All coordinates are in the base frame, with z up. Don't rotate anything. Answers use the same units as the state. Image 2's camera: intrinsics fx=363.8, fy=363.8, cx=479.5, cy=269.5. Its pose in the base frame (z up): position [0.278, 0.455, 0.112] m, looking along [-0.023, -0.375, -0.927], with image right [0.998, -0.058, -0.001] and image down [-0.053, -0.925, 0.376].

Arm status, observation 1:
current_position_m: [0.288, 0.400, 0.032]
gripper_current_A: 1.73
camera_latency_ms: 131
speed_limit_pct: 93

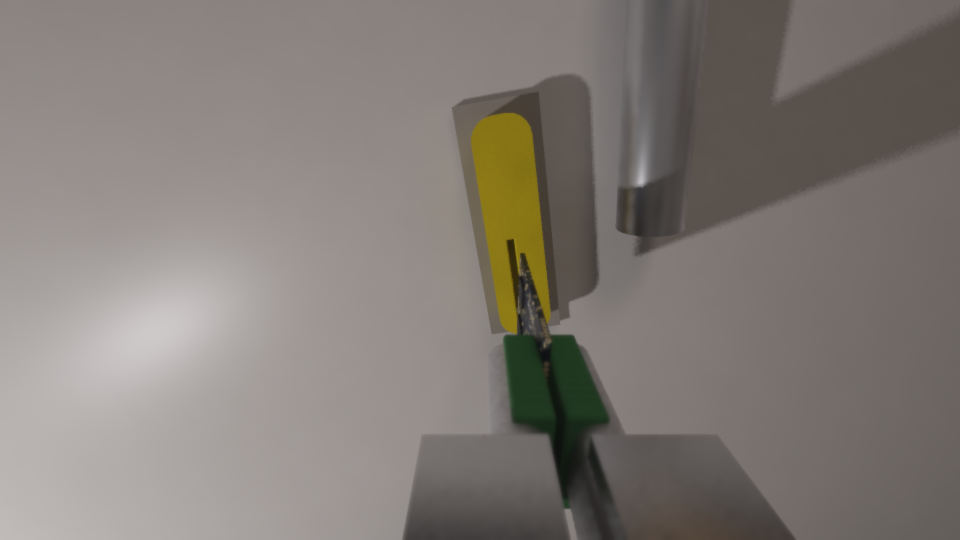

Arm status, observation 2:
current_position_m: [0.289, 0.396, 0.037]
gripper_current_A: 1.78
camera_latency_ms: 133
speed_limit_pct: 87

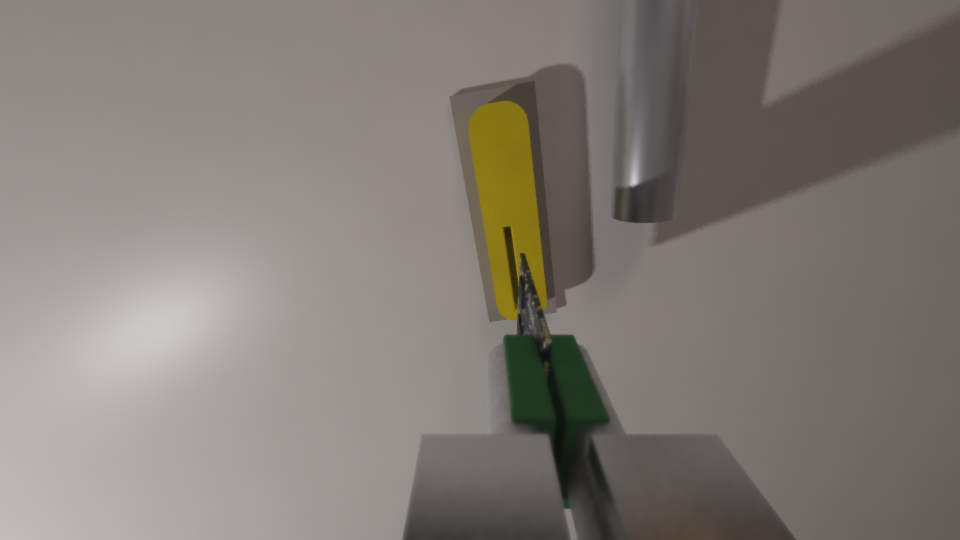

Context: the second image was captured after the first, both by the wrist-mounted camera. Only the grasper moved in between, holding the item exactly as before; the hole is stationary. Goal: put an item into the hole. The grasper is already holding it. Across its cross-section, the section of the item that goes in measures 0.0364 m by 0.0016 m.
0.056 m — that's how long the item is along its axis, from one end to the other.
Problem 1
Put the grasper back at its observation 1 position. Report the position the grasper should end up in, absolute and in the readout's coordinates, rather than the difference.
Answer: [0.288, 0.400, 0.032]
